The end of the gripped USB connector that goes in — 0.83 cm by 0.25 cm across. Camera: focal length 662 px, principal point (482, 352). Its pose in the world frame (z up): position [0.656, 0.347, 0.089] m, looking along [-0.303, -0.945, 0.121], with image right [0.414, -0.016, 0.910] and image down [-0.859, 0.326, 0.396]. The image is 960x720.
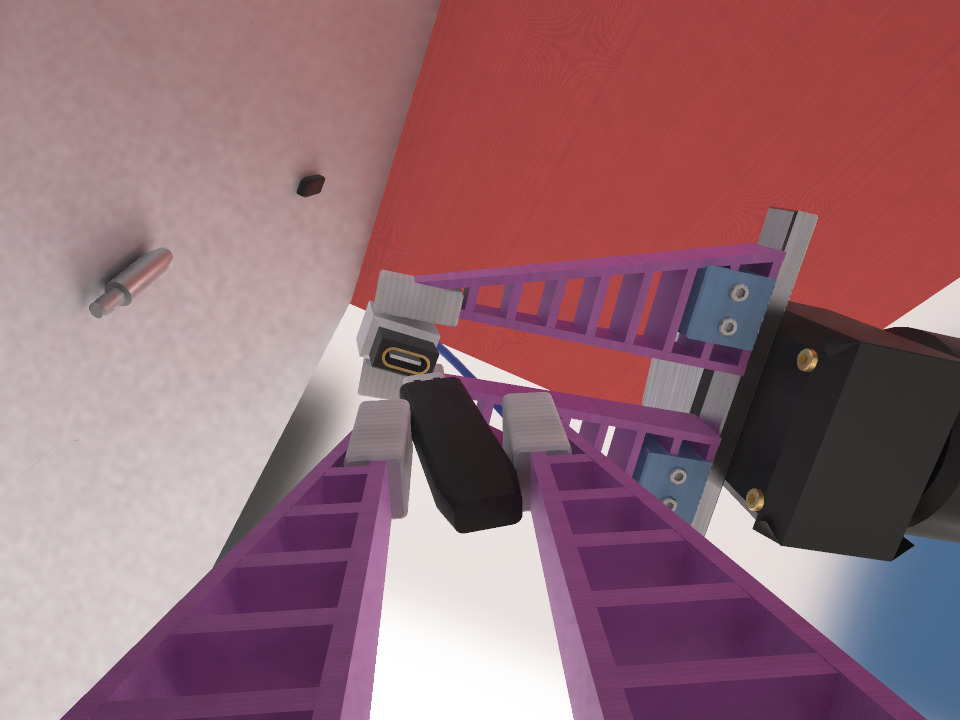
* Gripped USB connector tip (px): (424, 379)
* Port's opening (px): (406, 361)
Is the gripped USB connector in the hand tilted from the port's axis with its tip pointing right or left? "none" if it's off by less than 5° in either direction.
none
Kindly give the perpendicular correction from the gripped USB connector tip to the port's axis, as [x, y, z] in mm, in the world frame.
[-1.1, 0.5, -1.5]
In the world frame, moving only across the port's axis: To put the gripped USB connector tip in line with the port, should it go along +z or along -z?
-z
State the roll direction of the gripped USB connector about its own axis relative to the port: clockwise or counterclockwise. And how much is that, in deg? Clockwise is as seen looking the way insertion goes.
23° counterclockwise
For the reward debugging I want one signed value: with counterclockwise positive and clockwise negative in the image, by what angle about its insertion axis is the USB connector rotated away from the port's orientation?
23°
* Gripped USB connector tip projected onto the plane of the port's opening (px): (415, 358)
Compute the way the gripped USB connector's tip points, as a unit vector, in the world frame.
[-0.10, -0.96, -0.25]
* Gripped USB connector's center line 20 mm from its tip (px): (445, 424)
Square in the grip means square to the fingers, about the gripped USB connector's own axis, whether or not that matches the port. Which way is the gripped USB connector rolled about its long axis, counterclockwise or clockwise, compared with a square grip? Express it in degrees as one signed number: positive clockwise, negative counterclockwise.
0
